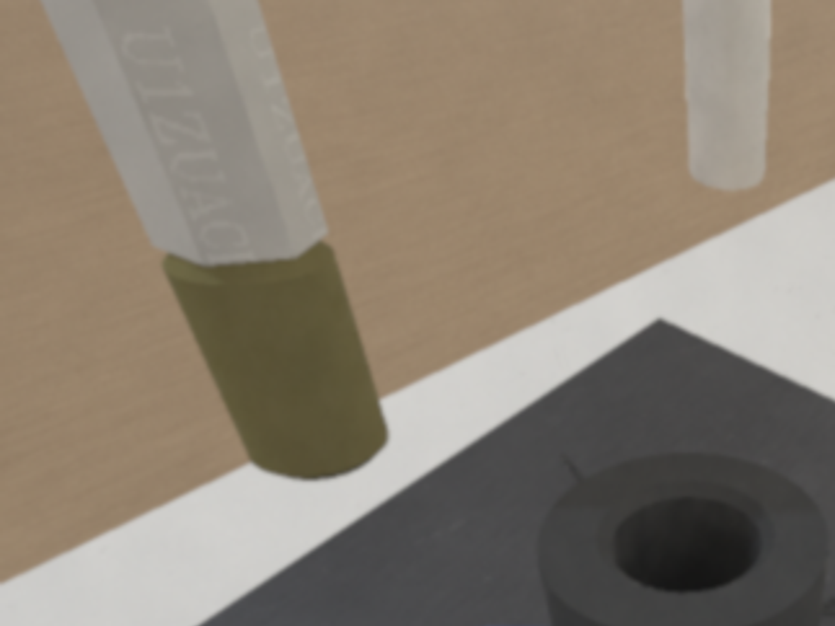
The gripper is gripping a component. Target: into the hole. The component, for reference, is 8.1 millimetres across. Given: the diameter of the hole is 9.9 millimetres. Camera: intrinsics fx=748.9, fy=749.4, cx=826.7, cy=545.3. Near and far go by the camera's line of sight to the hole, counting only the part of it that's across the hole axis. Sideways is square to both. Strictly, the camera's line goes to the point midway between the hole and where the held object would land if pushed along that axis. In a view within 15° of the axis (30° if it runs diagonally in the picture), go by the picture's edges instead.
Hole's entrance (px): (687, 531)
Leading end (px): (325, 454)
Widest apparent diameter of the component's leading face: 105 px
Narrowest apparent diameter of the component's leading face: 47 px
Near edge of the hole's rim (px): (711, 580)
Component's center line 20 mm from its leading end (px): (201, 123)
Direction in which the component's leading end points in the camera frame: [-0.11, 0.76, 0.64]
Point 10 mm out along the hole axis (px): (681, 397)
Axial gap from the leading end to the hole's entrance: 1 mm
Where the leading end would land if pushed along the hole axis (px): (330, 466)
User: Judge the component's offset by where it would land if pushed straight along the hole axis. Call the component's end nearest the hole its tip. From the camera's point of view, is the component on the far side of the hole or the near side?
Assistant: The far side
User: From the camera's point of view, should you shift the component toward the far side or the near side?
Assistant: The near side
